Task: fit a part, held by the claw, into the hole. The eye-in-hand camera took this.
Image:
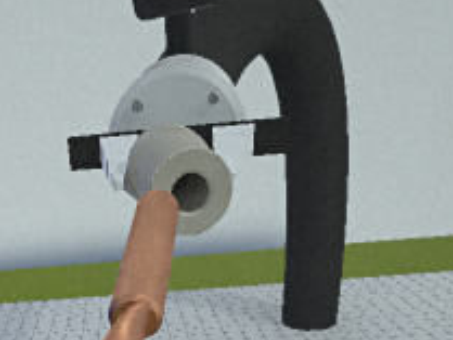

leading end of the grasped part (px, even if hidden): (157, 208)
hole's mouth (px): (190, 193)
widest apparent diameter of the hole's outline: 41 px
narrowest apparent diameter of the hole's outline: 36 px
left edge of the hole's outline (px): (172, 194)
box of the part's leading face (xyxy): [140, 192, 174, 224]
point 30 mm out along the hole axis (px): (212, 218)
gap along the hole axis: 27.3 mm
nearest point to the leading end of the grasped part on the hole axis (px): (210, 215)
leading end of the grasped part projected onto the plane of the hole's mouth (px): (144, 187)
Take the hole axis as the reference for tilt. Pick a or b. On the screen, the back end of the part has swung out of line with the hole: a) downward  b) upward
a
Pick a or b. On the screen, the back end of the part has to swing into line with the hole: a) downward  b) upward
b
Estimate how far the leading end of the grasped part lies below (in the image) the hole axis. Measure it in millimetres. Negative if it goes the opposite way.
-2.1
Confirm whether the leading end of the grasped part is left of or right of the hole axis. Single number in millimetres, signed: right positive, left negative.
-15.8
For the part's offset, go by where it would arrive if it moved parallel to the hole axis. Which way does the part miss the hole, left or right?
left
